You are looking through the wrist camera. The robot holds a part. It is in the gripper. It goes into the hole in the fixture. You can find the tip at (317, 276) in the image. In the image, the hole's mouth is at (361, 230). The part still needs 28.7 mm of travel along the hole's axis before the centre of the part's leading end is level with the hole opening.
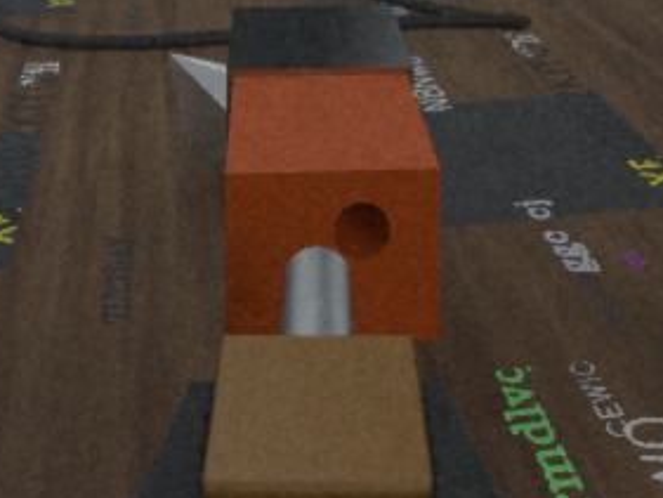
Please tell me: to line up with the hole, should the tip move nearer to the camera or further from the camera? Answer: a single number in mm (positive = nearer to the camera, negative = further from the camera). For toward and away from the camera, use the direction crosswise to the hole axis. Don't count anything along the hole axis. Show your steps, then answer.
Tip at (317, 276), hole at (361, 230)
Gap along the axis ≈ 28.7 mm
Pushed straight in, it lands at (308, 170)
Its miss has a component of 68.0 px nearer to the camera
Scale that way ≈ 6.09 px/mm
Offset = 68.0 / 6.09 = 11.2 mm
Final answer: -11.2

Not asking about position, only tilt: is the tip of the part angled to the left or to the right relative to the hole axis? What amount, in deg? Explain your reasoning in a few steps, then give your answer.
Tip at (317, 276)
30 mm back along its center line: (317, 450)
If it were straight, that would be at (331, 450)
The difference has a component of 14.2 px to the left
At about 9.65 px/mm, that's 14.2 / 9.65 = 1.5 mm
Its back end leans asin(1.5 / 30) = 3° that way, so its tip points to the right
Final answer: right, 3°

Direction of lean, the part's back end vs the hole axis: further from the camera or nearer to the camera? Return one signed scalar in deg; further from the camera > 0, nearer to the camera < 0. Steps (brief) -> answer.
Tip at (317, 276)
30 mm back along its center line: (317, 450)
If it were straight, that would be at (331, 450)
The difference has a component of 1.8 px nearer to the camera
At about 9.57 px/mm, that's 1.8 / 9.57 = 0.2 mm
Its back end leans asin(0.2 / 30) = 0° that way
Final answer: 0

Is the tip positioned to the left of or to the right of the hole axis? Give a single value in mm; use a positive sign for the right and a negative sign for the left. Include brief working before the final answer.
Tip at (317, 276), hole at (361, 230)
Gap along the axis ≈ 28.7 mm
Pushed straight in, it lands at (308, 170)
Its miss has a component of 44.8 px to the left
Scale that way ≈ 6.12 px/mm
Offset = 44.8 / 6.12 = 7.3 mm
Final answer: -7.3
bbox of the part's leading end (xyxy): [291, 250, 343, 302]
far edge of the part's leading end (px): (320, 302)
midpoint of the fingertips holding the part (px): (317, 437)
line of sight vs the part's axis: 31°
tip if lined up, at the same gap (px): (381, 349)
